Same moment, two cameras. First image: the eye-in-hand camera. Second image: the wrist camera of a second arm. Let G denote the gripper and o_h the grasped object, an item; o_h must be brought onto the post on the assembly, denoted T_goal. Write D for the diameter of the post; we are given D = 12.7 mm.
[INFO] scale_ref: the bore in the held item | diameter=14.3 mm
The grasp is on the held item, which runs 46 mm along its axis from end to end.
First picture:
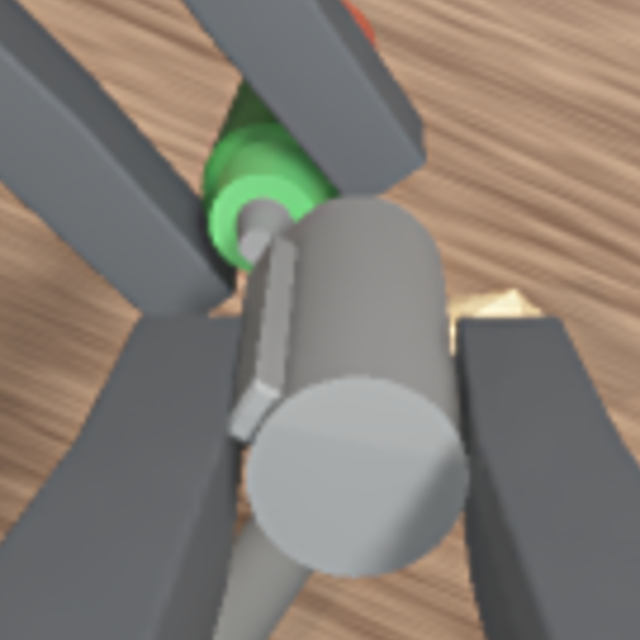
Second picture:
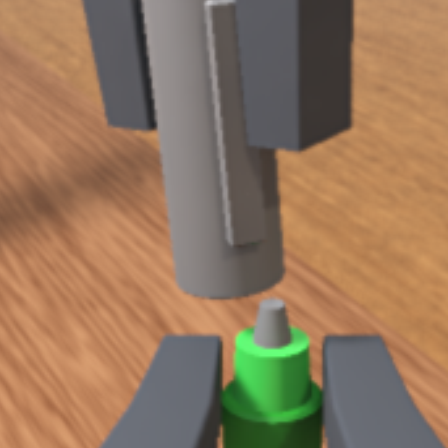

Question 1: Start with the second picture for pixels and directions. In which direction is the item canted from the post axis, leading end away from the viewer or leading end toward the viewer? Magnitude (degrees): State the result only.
0°
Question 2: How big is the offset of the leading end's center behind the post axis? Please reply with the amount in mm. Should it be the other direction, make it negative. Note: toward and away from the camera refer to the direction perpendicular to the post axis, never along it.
8.5
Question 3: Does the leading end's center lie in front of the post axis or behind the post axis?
behind
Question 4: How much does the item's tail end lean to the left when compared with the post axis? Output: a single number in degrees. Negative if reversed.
4
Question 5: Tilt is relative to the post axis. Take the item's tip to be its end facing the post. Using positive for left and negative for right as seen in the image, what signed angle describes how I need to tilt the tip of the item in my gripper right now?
4°
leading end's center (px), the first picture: (357, 276)
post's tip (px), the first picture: (257, 247)
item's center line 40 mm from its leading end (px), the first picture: (357, 446)
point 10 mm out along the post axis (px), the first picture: (246, 284)
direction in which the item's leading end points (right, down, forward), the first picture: [-0.02, -0.33, 0.94]
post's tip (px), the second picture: (272, 303)
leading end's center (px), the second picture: (230, 277)
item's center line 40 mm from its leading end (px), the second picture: (206, 25)
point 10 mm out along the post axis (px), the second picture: (272, 243)
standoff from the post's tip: 0.8 mm
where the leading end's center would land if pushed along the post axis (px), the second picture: (230, 281)
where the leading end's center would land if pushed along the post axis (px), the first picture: (358, 273)
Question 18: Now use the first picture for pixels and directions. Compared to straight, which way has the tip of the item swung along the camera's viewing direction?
Away from the camera
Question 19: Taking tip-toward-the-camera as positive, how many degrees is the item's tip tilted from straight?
-3 degrees
